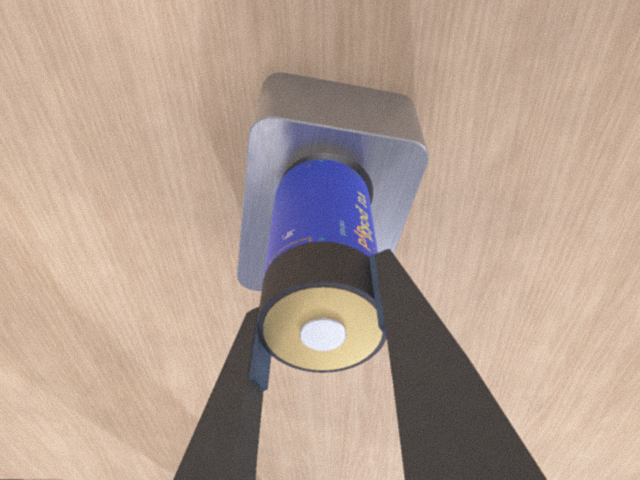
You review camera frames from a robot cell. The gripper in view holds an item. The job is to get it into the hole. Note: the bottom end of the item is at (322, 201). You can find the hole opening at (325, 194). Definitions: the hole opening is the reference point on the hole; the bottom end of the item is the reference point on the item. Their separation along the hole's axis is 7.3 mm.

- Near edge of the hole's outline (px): (327, 153)
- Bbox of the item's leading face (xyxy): [275, 159, 368, 238]
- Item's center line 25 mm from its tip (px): (322, 244)
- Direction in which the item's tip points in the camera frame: [0.00, -0.60, 0.80]
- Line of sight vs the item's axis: 32 deg
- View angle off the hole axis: 36 deg
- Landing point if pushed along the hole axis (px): (322, 189)
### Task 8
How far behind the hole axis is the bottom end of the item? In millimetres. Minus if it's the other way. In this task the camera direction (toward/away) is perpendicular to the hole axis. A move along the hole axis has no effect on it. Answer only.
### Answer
-2.2
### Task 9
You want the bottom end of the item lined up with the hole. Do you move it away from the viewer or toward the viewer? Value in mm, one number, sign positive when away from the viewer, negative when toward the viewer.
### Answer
2.2
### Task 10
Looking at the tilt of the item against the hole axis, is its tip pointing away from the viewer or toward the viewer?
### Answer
Away
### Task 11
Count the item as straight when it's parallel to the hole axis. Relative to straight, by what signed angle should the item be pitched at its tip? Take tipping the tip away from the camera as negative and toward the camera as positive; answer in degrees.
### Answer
+4°
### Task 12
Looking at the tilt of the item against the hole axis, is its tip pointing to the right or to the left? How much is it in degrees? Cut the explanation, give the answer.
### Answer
1 deg left
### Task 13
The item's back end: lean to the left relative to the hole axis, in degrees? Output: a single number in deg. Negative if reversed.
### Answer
-1
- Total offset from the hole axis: 2.6 mm
